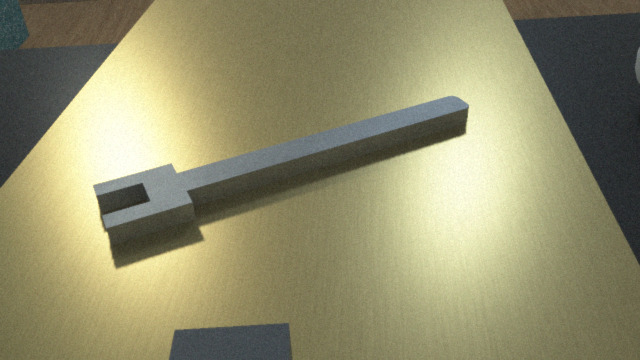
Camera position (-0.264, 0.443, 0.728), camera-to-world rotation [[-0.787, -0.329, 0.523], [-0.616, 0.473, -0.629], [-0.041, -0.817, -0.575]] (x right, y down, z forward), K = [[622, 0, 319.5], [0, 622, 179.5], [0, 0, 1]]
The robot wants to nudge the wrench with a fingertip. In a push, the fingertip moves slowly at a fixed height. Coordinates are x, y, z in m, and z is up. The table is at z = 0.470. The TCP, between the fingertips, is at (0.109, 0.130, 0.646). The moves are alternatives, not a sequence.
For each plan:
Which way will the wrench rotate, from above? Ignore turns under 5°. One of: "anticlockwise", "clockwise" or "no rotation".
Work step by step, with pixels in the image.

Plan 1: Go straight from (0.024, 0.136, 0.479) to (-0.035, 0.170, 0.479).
Center of mass: (284, 160)
Path: (285, 133) to (317, 178)
Looking along the push, its line passes 0.013 m left of the center of mass.
Pushing on the left turns it clockwise.
Answer: clockwise

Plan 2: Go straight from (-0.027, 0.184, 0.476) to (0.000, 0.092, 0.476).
Center of mass: (284, 160)
Path: (295, 187) to (343, 121)
Looking along the push, its line passes 0.022 m right of the center of mass.
Pushing on the right turns it counterclockwise.
Answer: anticlockwise

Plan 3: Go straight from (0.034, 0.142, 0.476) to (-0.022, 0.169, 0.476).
Center of mass: (284, 160)
Path: (271, 135) to (304, 174)
Looking along the push, its line passes 0.005 m left of the center of mass.
Pushing on the left turns it clockwise.
Answer: clockwise

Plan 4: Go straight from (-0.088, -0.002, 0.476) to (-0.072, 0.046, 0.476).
Center of mass: (284, 160)
Path: (495, 104) to (450, 123)
Looking along the push, its line passes 0.032 m left of the center of mass.
The fingertip meets that side 34° from head-on, so it slides along it, and the force ends up near the center of mass.
Answer: no rotation
